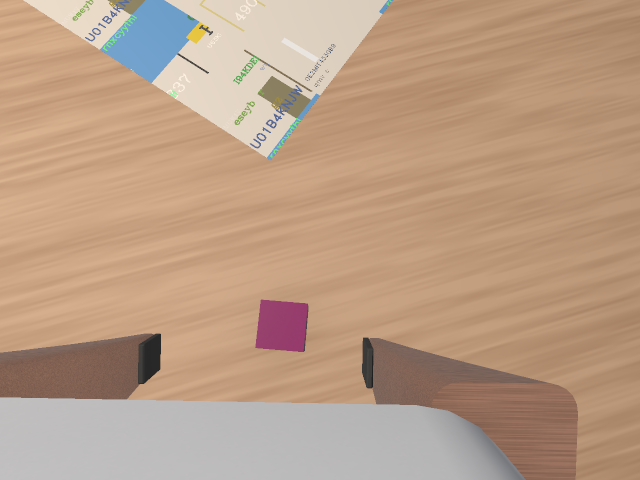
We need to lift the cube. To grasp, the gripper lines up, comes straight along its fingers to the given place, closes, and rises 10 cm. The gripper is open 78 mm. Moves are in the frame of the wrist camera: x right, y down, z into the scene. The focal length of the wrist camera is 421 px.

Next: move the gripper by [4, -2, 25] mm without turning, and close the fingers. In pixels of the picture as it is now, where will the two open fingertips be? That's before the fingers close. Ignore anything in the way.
[192, 332] and [366, 336]

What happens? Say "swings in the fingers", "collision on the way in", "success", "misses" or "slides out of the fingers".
misses

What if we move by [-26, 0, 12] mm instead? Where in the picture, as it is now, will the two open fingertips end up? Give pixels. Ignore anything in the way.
[111, 343] and [298, 346]

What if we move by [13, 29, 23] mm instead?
[209, 403] and [386, 406]
